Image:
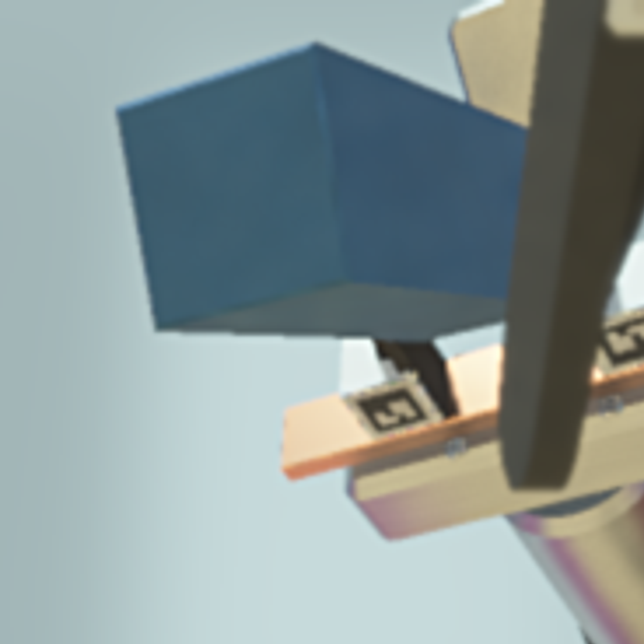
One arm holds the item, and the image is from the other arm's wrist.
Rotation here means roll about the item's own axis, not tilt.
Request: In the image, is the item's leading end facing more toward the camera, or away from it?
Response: Toward
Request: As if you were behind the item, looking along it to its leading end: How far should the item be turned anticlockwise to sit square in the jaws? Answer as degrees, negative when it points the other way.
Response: -4
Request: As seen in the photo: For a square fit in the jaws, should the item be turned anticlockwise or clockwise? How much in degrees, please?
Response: Anticlockwise, 4°
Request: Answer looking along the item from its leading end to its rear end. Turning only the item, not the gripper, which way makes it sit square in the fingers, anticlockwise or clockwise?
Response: Anticlockwise
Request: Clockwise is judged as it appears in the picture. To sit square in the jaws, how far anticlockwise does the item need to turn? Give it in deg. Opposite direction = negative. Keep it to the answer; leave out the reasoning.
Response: 4
